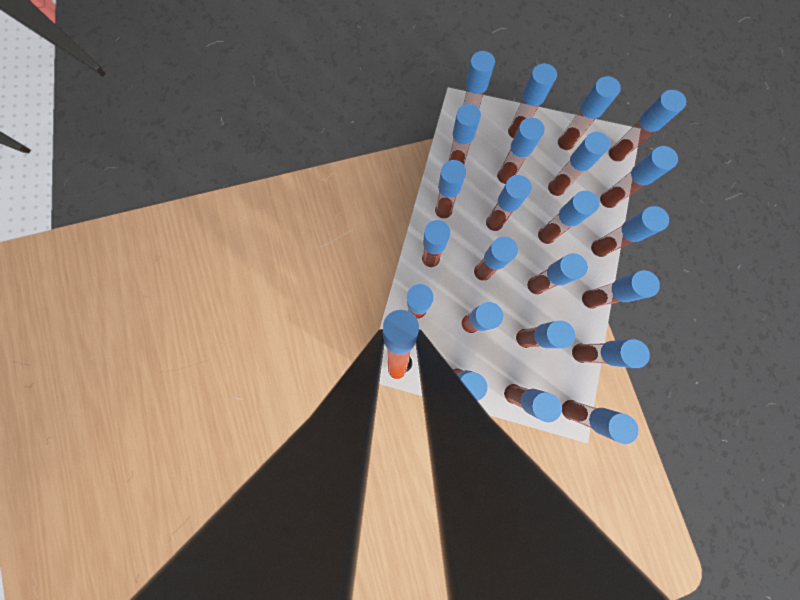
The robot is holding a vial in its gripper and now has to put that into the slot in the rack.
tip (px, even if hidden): (397, 370)
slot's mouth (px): (403, 363)
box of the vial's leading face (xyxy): [388, 362, 405, 378]
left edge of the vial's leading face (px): (388, 370)
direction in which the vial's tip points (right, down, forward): [-0.03, 0.40, 0.91]
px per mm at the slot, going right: 1.7
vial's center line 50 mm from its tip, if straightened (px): (392, 377)
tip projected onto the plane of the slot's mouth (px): (397, 369)
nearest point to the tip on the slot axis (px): (403, 363)
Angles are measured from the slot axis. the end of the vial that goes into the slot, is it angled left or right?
left
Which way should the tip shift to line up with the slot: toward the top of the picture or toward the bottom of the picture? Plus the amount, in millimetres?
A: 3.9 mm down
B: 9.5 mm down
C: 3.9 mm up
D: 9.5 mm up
C
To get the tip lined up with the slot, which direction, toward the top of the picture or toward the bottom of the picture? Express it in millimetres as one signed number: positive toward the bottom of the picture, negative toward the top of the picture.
-3.9
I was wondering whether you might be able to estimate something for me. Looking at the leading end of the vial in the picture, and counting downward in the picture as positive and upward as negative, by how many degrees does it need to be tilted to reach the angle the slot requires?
-14.4°
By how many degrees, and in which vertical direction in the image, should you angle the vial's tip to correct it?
14.4° up
